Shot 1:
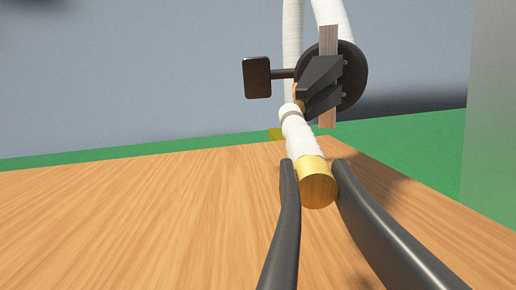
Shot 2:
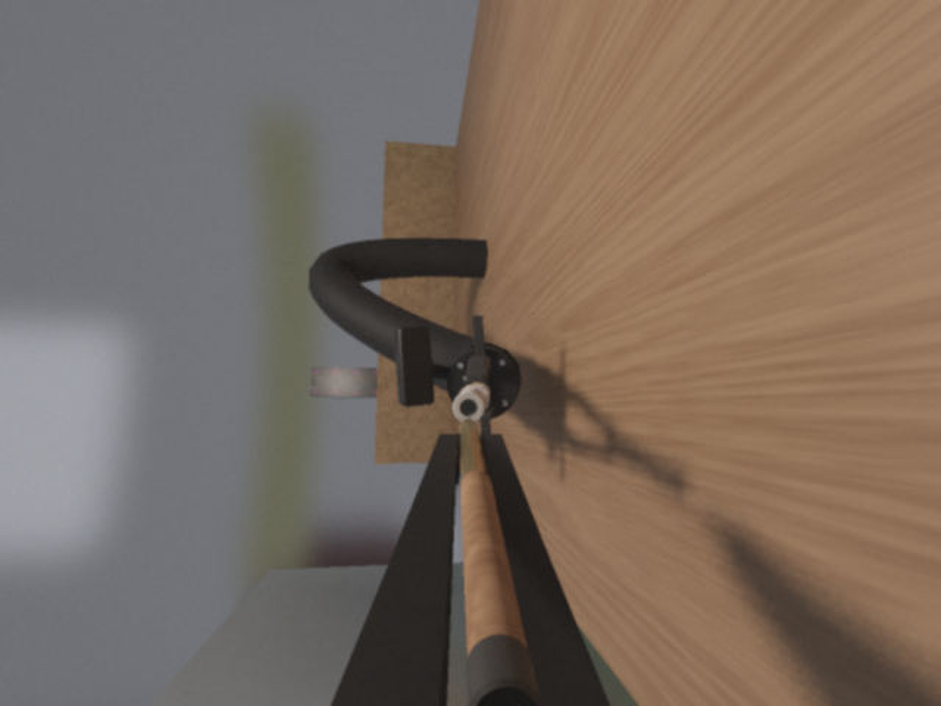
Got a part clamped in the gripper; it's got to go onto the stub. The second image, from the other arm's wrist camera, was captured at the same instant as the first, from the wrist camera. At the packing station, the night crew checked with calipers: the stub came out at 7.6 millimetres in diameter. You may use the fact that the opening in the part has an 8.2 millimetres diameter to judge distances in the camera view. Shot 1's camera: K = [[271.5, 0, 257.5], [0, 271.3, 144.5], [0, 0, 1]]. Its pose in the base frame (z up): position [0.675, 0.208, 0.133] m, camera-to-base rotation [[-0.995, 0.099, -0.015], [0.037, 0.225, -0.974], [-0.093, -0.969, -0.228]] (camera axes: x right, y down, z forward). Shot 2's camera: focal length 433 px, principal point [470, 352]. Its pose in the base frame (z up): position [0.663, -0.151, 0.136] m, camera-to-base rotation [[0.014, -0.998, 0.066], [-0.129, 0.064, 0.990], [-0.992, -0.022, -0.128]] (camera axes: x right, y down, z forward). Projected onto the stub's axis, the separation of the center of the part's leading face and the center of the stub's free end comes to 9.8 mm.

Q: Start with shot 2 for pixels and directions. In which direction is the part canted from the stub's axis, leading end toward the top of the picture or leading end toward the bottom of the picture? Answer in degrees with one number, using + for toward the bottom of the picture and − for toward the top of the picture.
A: -6

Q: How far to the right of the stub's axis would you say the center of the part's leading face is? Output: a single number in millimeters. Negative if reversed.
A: 0.3

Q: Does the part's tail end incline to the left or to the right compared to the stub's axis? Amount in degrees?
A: 6° right

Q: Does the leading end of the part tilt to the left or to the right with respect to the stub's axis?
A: left

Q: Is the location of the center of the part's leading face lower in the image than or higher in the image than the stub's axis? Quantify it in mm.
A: 6.1 mm higher
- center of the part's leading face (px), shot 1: [289, 113]
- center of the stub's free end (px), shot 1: [299, 109]
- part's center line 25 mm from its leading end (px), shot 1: [294, 128]
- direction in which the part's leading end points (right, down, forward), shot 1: [0.00, -0.42, 0.91]
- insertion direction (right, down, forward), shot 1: [0.12, -0.32, 0.94]
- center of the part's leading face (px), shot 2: [468, 407]
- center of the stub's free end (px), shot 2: [468, 427]
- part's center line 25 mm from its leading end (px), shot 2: [472, 402]
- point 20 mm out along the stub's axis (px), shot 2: [467, 415]
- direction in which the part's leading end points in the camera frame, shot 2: [-0.07, -0.01, -1.00]
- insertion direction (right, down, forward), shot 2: [0.04, 0.10, -0.99]
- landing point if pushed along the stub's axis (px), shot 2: [469, 412]
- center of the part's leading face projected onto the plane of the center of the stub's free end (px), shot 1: [289, 110]
